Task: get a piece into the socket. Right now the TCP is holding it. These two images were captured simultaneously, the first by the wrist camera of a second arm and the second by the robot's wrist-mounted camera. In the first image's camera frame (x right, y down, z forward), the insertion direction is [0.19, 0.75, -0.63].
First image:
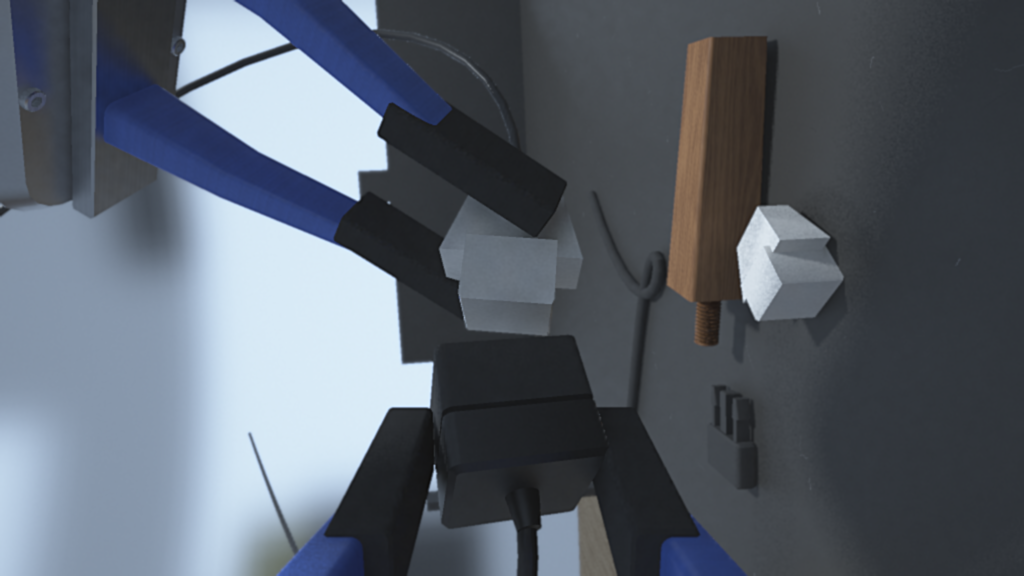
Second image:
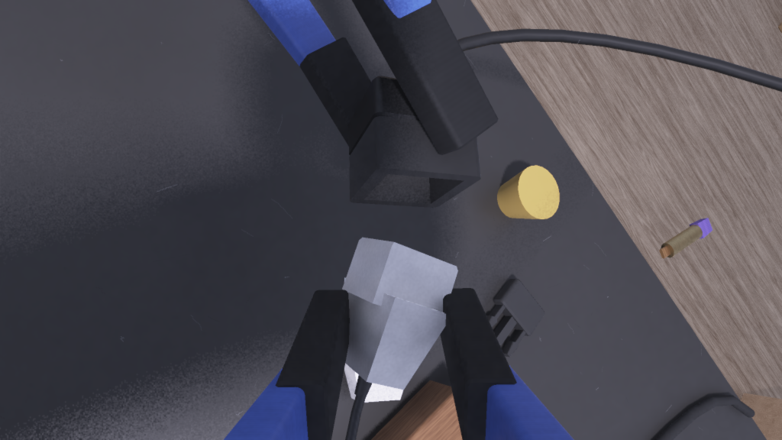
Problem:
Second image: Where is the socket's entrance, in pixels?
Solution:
(411, 190)
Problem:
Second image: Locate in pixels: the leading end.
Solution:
(407, 251)
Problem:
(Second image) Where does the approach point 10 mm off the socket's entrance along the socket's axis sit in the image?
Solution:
(413, 227)
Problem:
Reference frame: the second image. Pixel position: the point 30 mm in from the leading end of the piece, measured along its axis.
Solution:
(370, 364)
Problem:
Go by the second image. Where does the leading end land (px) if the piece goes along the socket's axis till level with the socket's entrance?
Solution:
(404, 195)
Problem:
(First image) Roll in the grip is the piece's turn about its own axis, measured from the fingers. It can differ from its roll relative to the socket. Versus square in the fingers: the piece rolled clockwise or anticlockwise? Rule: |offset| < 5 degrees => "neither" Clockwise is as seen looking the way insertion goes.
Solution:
Clockwise
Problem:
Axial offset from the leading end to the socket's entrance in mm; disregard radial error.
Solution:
15.2 mm
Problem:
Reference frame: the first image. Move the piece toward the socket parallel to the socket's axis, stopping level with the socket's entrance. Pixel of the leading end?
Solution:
(520, 376)
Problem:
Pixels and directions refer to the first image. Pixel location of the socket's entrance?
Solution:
(498, 378)
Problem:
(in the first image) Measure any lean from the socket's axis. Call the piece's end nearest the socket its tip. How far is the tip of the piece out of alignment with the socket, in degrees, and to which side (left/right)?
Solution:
17 degrees, left
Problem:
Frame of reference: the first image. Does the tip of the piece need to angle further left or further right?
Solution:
Further right
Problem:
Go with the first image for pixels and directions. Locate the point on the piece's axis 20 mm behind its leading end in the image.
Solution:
(513, 238)
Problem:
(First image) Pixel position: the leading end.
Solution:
(506, 317)
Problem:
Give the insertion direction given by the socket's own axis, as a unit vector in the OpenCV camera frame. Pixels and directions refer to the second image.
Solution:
[-0.04, -0.97, 0.25]
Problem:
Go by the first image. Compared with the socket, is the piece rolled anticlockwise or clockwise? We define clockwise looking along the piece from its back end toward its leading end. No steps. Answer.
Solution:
Clockwise
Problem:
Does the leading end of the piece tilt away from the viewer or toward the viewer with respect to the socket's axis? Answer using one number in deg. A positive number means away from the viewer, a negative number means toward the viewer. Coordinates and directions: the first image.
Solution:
+14
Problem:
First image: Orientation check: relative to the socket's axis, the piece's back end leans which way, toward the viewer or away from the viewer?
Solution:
Toward
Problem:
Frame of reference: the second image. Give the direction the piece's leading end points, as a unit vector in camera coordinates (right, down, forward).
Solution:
[0.32, -0.94, 0.14]
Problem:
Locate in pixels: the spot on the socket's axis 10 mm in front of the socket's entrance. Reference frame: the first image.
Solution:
(490, 338)
